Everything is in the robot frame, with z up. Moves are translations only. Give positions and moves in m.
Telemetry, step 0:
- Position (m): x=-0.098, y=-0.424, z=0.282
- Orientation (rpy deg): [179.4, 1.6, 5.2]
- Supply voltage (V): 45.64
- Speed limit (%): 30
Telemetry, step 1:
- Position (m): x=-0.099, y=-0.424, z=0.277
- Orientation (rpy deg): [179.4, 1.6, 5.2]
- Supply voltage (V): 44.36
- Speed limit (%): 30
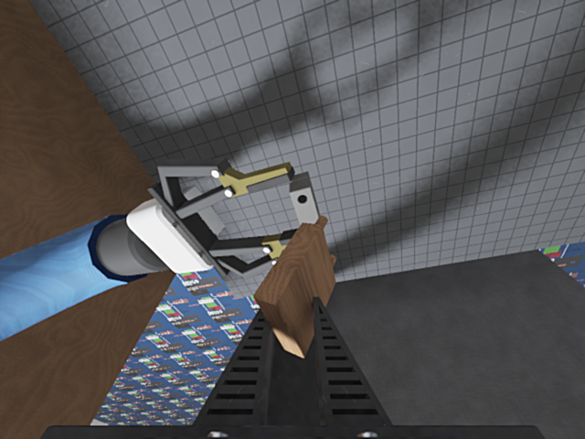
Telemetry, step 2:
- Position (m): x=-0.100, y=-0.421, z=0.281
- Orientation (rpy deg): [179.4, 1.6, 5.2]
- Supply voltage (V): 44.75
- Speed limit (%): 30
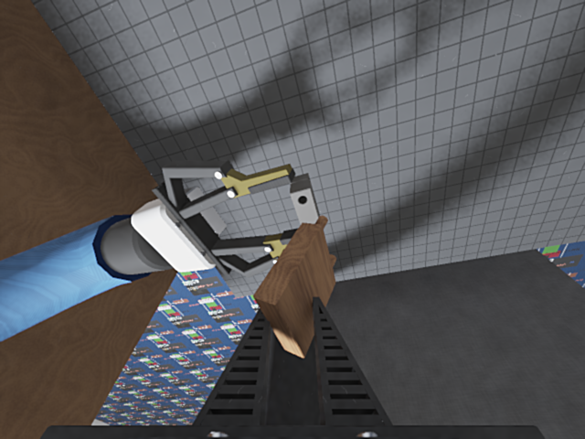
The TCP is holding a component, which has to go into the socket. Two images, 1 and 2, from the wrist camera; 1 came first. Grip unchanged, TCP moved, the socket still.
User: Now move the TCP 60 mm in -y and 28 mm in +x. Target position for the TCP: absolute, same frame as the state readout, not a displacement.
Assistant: x=-0.072, y=-0.481, z=0.281
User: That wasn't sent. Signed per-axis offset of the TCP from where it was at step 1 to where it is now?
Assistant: x=-0.001, y=0.003, z=0.004
